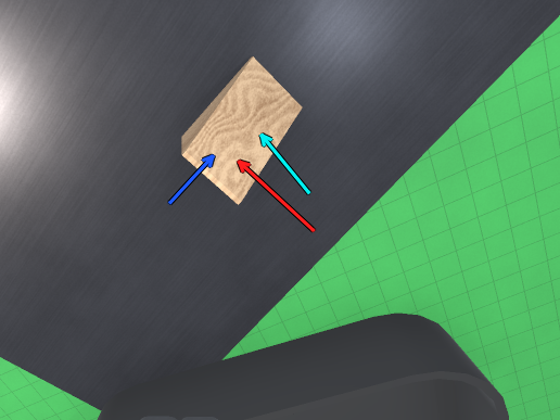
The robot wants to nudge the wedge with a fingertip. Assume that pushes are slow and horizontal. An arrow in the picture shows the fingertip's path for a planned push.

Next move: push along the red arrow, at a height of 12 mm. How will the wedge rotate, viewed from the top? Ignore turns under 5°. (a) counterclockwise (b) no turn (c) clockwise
c
